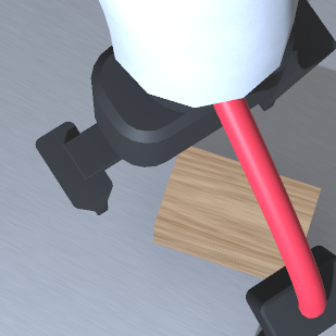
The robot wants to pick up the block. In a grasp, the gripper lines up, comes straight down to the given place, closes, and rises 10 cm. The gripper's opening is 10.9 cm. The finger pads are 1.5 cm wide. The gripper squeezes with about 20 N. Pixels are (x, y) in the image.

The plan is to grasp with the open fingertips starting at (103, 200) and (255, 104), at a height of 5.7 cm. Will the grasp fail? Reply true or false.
true
